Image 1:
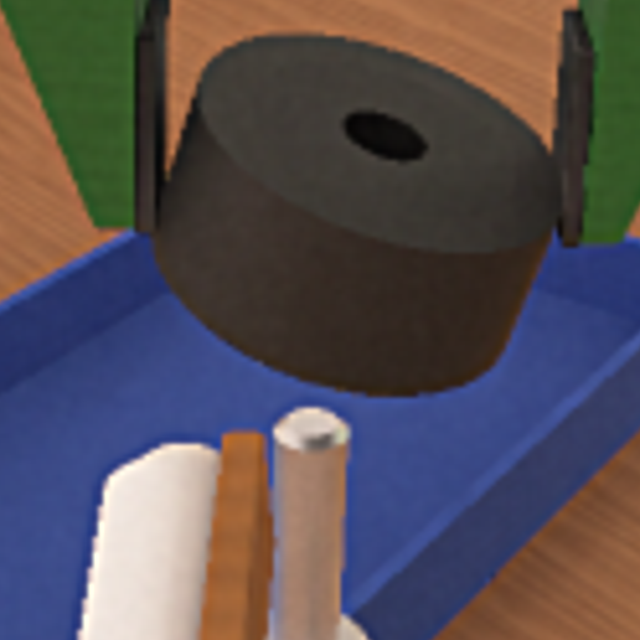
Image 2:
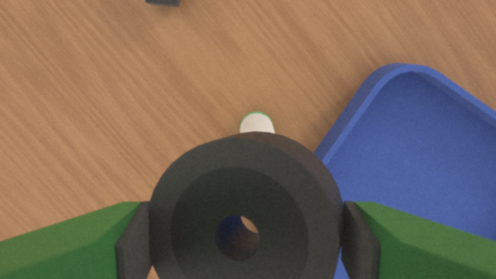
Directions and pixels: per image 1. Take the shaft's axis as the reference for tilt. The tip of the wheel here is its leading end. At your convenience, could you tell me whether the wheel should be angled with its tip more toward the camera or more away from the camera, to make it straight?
Toward
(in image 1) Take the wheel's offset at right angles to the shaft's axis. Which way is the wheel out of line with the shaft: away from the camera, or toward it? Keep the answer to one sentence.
It is out of line away from the camera.
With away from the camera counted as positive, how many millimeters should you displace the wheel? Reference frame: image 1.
-1 mm
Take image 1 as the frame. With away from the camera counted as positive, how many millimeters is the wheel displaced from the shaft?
1 mm
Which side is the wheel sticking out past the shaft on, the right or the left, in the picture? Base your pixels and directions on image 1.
right
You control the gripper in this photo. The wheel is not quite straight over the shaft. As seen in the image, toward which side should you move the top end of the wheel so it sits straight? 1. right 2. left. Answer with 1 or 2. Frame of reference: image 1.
2
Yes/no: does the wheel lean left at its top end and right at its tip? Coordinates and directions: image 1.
no
